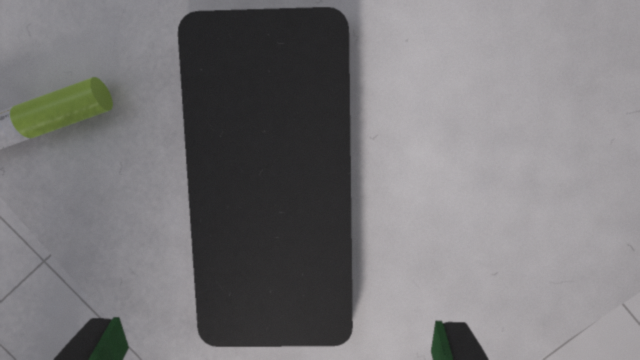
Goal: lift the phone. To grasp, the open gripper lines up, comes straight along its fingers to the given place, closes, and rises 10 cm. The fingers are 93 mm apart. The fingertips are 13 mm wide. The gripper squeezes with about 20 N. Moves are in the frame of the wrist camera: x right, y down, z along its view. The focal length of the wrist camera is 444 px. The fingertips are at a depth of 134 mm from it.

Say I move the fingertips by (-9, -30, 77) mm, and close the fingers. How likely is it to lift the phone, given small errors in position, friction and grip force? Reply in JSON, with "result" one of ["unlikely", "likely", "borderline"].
{"result": "likely"}

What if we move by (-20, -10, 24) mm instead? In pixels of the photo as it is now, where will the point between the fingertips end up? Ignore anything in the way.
(226, 282)

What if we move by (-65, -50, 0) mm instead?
(60, 168)

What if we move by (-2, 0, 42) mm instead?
(281, 296)

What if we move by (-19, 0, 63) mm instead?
(247, 284)

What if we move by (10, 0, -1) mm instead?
(311, 334)
